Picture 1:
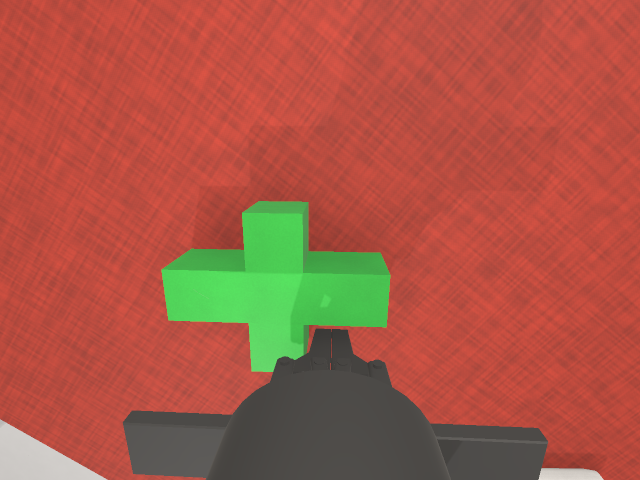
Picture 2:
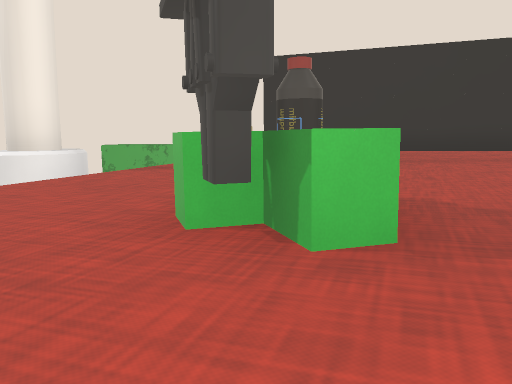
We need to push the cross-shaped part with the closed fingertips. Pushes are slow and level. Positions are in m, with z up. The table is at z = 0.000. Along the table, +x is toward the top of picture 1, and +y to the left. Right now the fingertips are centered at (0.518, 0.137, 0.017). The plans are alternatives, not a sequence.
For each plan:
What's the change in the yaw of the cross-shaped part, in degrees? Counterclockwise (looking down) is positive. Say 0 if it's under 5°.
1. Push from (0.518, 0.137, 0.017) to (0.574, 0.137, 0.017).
39
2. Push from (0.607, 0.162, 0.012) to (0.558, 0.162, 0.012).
0
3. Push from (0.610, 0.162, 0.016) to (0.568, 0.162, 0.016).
0
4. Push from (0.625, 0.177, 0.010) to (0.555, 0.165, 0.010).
0
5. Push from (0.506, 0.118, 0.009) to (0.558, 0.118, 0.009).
27
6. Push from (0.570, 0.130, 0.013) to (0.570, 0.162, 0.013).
20
